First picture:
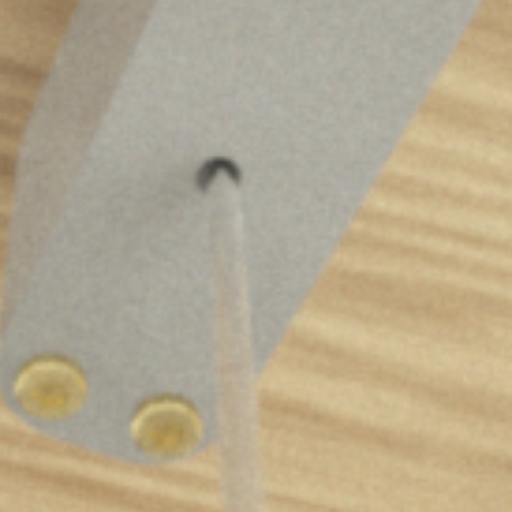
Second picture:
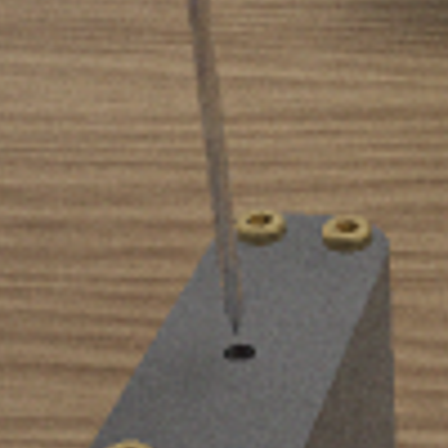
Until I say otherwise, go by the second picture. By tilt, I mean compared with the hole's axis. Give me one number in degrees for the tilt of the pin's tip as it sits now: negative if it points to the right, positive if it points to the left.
-2°

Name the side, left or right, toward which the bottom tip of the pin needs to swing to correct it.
left

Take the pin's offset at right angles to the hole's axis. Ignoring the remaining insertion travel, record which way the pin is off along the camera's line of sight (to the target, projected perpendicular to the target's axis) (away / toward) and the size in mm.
Away, 1.3 mm

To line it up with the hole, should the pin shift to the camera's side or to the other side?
the camera's side

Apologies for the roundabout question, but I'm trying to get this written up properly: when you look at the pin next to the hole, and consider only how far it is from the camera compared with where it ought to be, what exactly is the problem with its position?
It's too far from the camera
